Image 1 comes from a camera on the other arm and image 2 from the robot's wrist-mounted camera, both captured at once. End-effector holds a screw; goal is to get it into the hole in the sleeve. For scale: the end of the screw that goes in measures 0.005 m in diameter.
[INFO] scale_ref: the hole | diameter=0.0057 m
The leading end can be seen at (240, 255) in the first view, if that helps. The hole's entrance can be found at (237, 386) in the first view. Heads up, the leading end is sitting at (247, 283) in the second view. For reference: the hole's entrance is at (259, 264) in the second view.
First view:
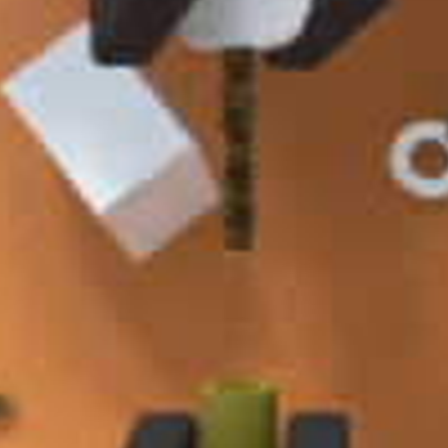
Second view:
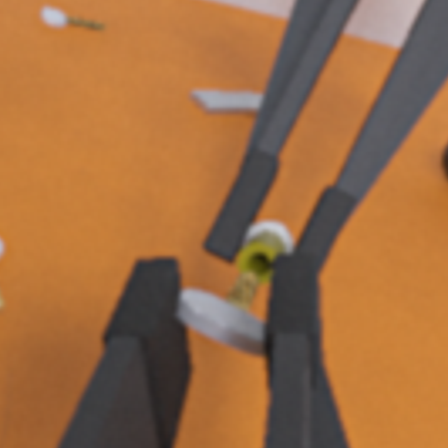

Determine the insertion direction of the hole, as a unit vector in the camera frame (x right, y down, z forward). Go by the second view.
[0.00, -0.14, 0.99]

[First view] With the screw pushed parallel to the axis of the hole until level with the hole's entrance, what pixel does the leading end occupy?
(242, 385)

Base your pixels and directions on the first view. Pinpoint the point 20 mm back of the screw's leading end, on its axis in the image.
(237, 95)

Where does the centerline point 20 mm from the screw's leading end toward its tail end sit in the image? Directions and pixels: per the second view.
(236, 306)

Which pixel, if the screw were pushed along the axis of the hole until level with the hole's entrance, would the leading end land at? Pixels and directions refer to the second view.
(255, 267)

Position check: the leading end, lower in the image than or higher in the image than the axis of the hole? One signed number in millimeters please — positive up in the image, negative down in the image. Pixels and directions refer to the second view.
-0.9

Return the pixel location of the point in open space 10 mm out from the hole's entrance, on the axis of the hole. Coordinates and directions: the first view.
(236, 307)
